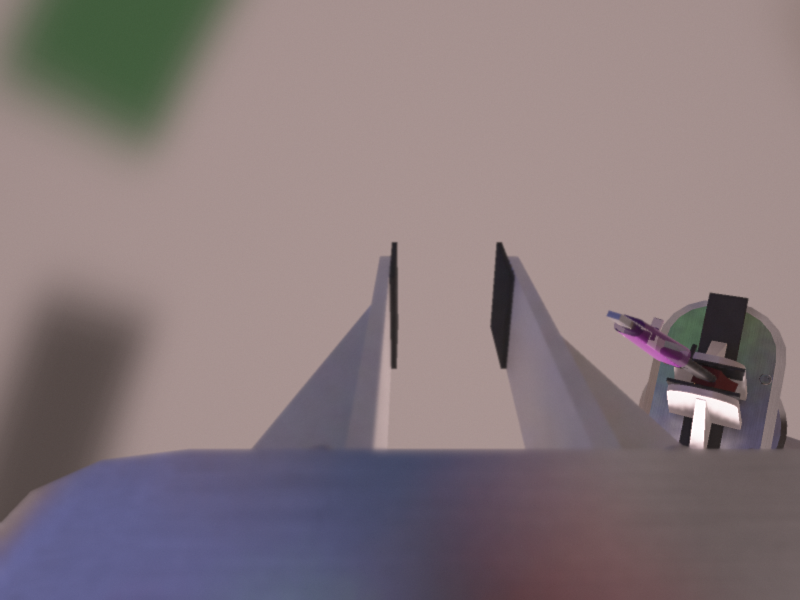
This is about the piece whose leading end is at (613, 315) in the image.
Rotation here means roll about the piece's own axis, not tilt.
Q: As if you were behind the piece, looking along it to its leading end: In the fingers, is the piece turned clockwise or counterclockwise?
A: counterclockwise
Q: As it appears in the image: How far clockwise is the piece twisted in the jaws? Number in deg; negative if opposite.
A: 10.6
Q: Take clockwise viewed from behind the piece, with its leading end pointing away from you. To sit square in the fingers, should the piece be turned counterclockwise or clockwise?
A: clockwise
